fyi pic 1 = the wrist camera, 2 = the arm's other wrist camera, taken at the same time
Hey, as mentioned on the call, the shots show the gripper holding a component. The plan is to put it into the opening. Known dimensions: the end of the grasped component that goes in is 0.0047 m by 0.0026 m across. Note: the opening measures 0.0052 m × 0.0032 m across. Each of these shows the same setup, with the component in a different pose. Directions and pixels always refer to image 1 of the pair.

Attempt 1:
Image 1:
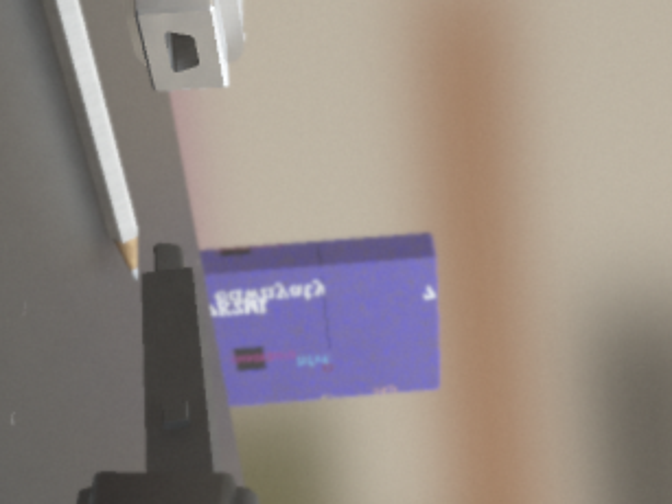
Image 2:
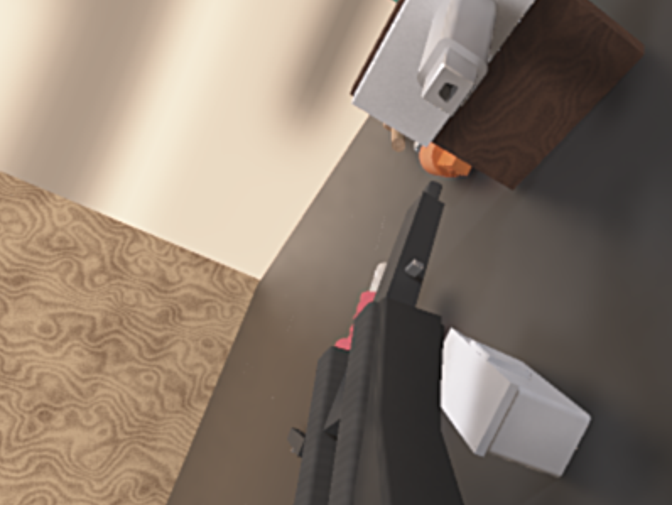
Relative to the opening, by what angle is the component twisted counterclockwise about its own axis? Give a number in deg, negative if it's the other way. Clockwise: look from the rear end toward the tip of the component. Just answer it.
0
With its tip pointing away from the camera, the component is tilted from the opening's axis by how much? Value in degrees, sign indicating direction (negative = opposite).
5

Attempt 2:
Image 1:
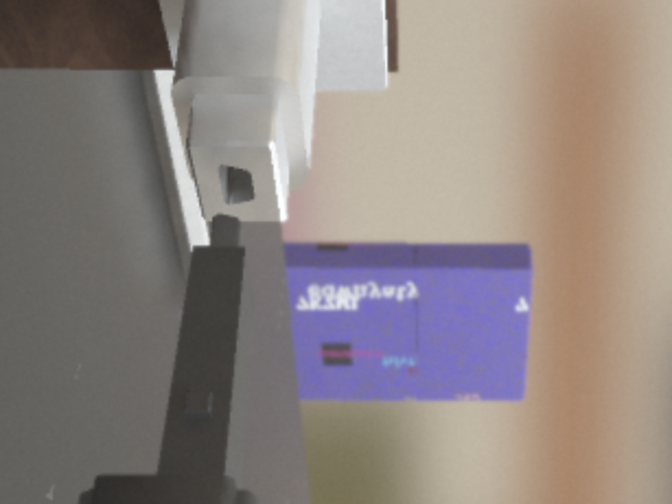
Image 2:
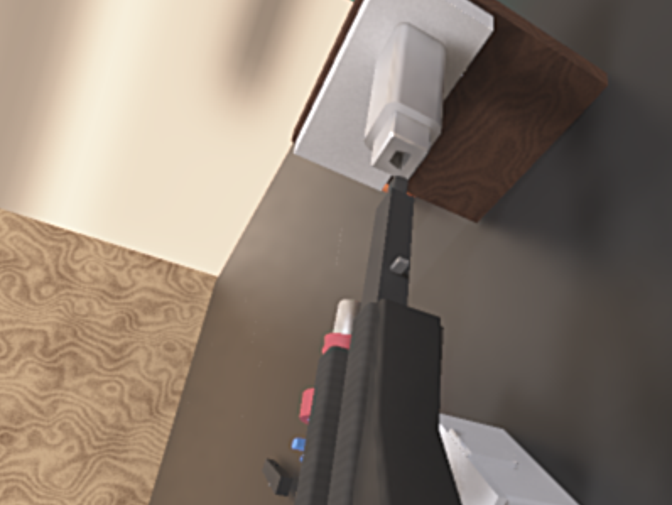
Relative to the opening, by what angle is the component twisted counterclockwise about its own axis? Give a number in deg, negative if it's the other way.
0
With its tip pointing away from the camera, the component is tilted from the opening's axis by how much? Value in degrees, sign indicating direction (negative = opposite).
0

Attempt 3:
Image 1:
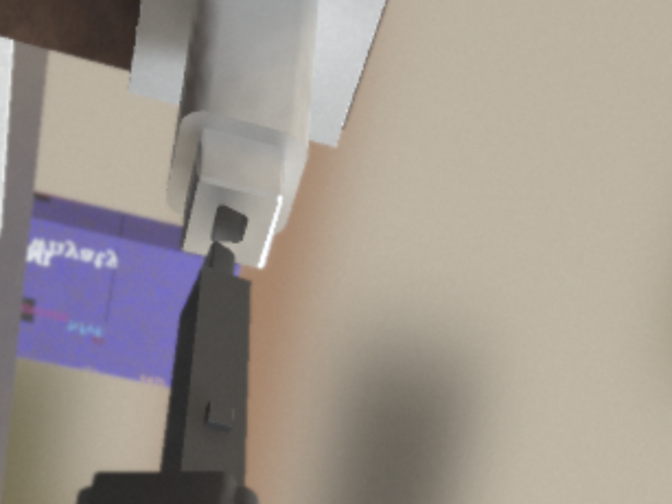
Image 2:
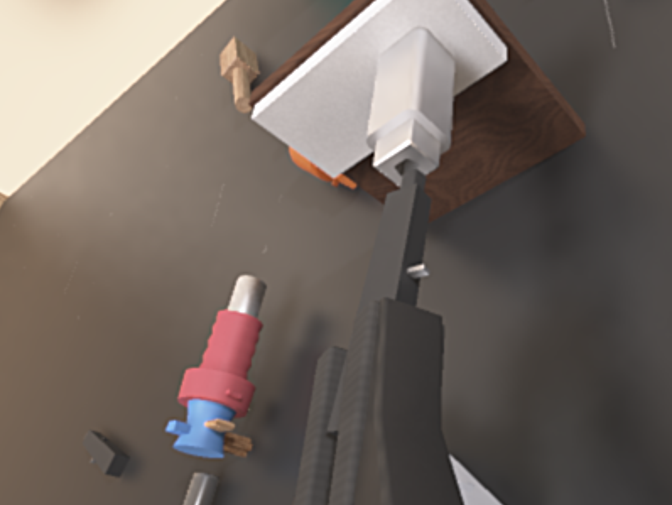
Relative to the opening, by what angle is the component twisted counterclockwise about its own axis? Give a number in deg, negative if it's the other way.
-8
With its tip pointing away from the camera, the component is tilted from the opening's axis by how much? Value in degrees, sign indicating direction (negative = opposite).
5

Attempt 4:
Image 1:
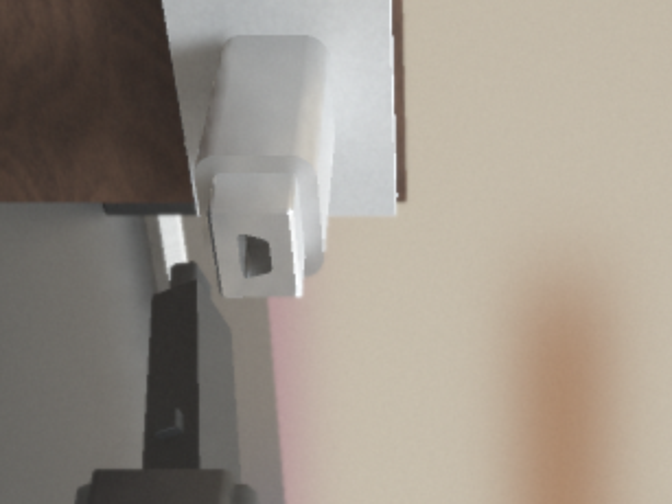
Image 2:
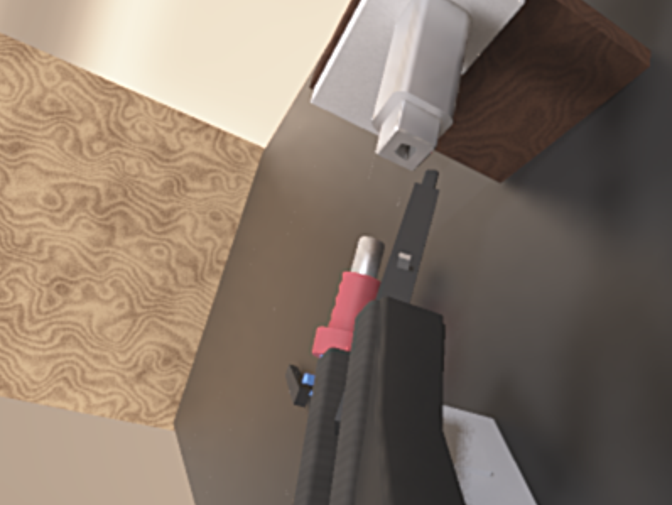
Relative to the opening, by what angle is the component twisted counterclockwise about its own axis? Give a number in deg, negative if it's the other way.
20
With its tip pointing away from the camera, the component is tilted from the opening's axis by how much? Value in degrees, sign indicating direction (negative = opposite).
-3

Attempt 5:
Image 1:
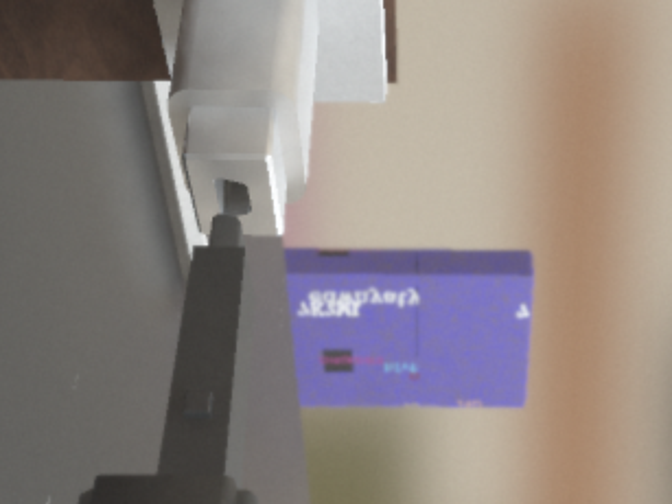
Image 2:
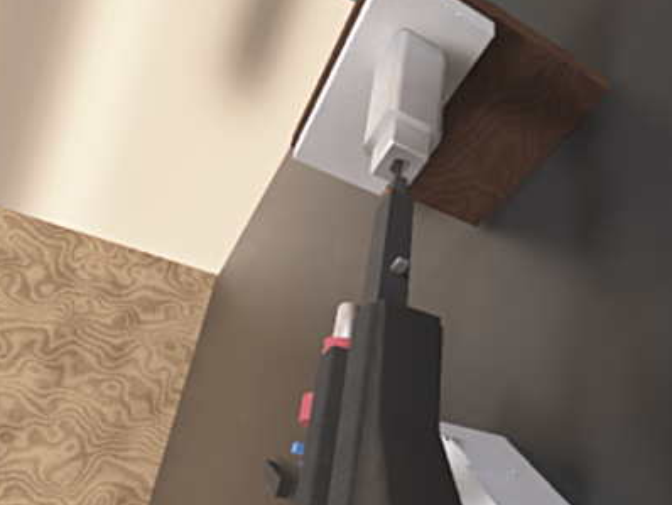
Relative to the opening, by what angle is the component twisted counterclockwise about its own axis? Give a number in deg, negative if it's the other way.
0
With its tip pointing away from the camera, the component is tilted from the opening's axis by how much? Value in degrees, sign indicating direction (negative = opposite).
0

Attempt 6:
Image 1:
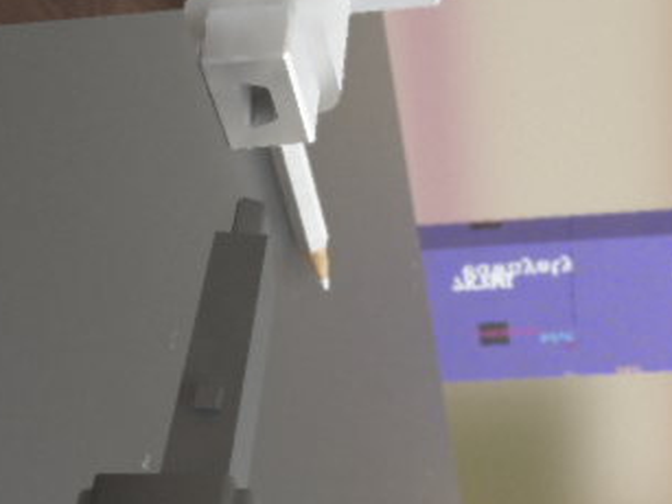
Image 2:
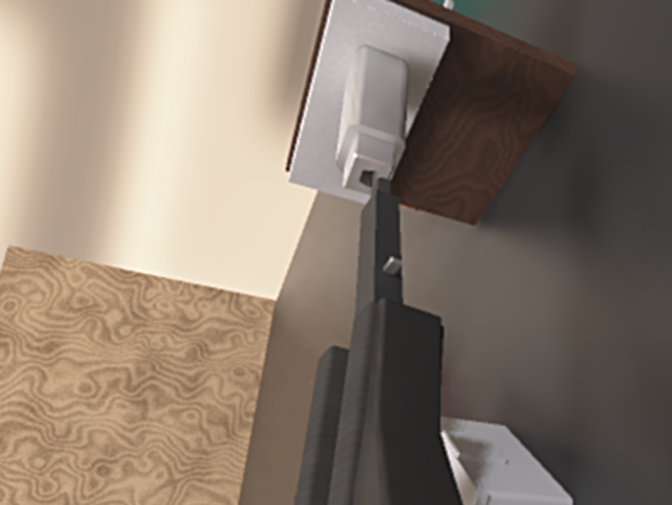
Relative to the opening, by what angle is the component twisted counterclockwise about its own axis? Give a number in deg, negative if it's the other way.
-9
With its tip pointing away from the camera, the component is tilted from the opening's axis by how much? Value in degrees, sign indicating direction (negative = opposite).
-2
